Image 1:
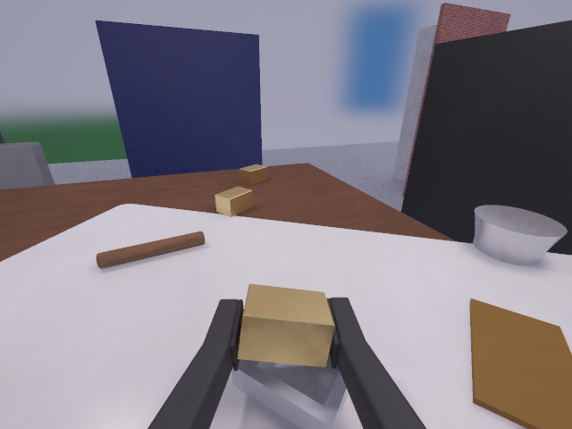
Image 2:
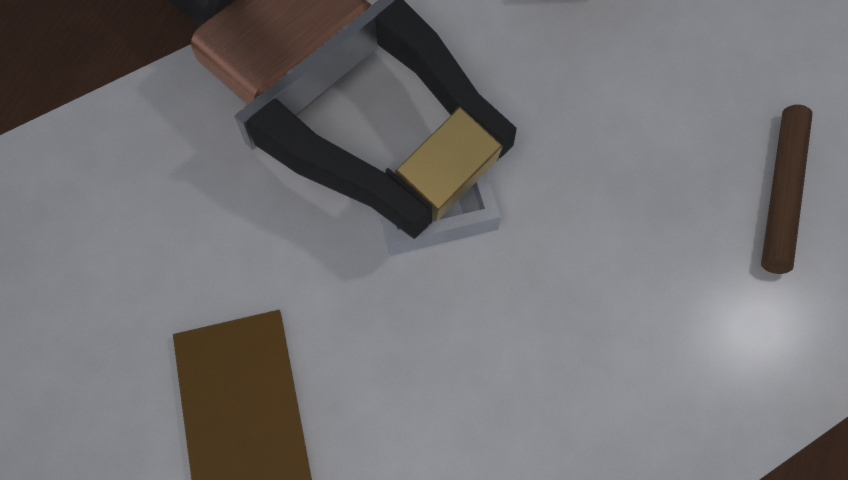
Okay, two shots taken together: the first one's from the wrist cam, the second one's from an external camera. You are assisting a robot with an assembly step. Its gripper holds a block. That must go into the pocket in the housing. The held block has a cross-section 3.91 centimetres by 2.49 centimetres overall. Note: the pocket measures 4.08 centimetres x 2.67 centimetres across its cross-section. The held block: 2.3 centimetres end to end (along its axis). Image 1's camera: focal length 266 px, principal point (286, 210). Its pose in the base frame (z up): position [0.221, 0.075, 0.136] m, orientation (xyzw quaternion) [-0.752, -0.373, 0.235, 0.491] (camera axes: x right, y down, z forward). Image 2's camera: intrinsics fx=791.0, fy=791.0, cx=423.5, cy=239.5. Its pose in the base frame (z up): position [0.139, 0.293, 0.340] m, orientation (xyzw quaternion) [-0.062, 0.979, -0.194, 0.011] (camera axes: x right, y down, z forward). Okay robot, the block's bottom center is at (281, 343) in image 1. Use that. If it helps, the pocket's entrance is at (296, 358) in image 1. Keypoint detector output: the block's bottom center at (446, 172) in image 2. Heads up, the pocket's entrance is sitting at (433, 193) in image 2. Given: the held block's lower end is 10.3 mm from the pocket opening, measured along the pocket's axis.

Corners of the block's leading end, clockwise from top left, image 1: (245, 323), (316, 330), (323, 367), (239, 359)
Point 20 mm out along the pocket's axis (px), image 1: (297, 329)
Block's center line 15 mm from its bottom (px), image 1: (285, 317)
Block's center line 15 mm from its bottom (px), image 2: (448, 163)
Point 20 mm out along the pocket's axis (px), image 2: (434, 173)
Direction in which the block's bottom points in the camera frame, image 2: [-0.02, 0.18, 0.98]
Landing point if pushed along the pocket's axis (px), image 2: (445, 183)
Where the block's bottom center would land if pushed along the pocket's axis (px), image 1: (281, 358)
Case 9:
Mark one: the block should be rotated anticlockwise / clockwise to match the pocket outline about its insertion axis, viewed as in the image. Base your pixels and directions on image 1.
clockwise
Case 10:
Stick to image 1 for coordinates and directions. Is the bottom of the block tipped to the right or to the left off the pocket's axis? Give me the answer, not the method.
Left
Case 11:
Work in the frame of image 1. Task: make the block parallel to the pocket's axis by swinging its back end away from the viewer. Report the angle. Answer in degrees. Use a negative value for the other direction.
-9
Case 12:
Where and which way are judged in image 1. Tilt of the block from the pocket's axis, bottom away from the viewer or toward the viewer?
Toward
